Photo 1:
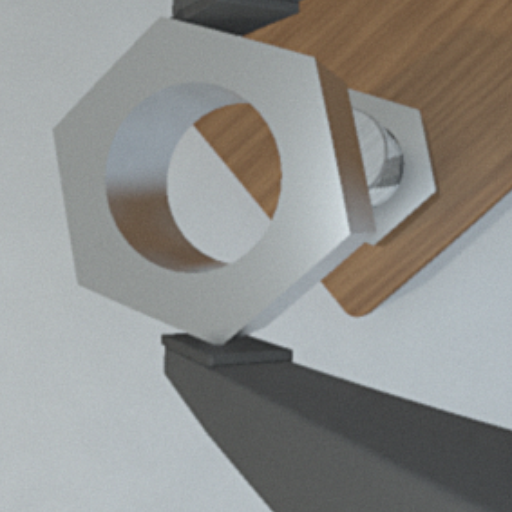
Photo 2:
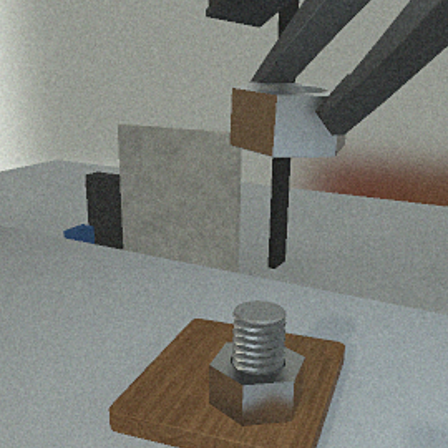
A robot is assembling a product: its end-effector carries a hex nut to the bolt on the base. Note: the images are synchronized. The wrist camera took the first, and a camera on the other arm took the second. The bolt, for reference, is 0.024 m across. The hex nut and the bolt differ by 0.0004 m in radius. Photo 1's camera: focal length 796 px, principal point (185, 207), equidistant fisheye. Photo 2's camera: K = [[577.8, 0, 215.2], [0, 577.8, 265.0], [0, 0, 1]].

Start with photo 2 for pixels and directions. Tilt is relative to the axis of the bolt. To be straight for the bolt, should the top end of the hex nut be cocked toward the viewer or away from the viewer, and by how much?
Away from the viewer, 3.0°

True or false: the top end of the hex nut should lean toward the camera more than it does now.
False

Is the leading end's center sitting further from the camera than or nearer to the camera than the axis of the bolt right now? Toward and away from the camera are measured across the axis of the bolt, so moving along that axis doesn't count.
Nearer

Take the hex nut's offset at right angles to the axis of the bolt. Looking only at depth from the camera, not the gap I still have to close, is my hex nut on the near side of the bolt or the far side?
It's on the near side.

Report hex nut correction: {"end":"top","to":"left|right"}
{"end":"top","to":"left"}

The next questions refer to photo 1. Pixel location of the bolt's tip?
(340, 152)

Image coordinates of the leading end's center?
(240, 183)

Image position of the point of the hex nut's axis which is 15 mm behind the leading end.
(204, 179)

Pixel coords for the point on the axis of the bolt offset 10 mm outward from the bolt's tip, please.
(331, 146)

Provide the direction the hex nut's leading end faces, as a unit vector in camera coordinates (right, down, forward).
[0.39, 0.01, 0.92]

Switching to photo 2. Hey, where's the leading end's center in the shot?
(288, 145)

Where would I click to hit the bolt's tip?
(259, 310)

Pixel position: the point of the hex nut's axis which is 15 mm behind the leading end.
(291, 104)

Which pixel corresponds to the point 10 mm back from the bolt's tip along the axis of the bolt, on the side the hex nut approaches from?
(260, 289)

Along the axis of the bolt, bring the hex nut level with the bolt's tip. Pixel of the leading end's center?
(279, 324)

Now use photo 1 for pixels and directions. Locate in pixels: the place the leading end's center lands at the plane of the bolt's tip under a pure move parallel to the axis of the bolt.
(338, 214)
